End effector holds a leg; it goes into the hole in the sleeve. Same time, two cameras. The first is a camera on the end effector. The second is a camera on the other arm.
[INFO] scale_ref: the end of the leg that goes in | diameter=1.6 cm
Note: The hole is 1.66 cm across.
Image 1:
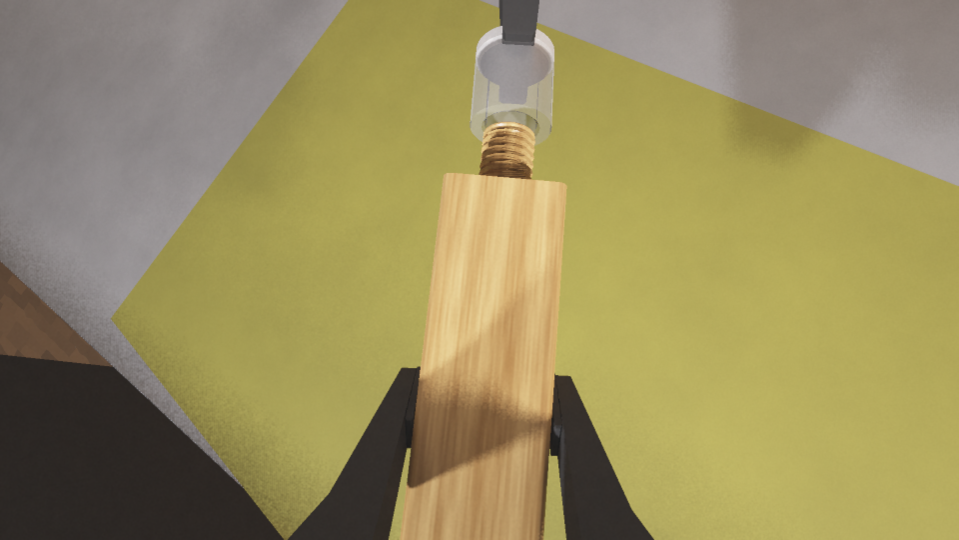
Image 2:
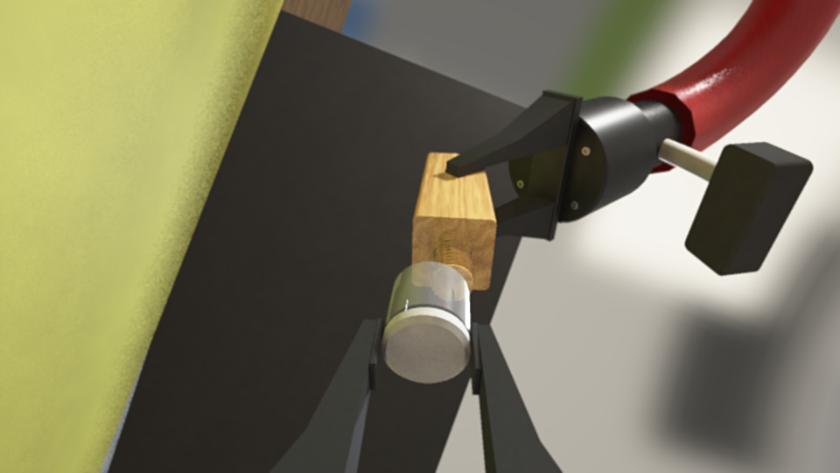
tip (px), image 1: (509, 135)
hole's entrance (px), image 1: (510, 128)
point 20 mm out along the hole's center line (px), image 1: (506, 185)
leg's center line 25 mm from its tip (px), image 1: (502, 212)
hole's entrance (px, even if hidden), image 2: (430, 293)
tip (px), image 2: (452, 284)
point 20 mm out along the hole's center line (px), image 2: (433, 263)
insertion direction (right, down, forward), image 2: [-0.07, 0.49, -0.87]
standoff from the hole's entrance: 7.0 mm
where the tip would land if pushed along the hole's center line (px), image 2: (451, 295)
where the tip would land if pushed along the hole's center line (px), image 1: (510, 114)
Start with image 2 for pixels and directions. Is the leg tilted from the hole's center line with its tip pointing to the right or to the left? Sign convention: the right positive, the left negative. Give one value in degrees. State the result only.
0
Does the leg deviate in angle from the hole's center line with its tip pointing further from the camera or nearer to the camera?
nearer
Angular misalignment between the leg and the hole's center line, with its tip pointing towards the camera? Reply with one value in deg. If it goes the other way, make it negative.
2
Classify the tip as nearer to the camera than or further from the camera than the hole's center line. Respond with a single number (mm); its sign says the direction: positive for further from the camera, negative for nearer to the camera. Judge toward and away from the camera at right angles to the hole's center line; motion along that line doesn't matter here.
0.4
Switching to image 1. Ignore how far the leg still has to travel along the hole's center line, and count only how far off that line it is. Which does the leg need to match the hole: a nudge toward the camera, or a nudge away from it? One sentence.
It needs a nudge away from the camera.
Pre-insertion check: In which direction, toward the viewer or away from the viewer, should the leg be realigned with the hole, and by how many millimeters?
Away from the viewer, 7.3 mm
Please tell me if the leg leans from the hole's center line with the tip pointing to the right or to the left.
right
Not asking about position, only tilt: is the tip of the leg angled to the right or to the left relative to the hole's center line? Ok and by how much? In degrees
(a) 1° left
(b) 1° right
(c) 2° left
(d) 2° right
d
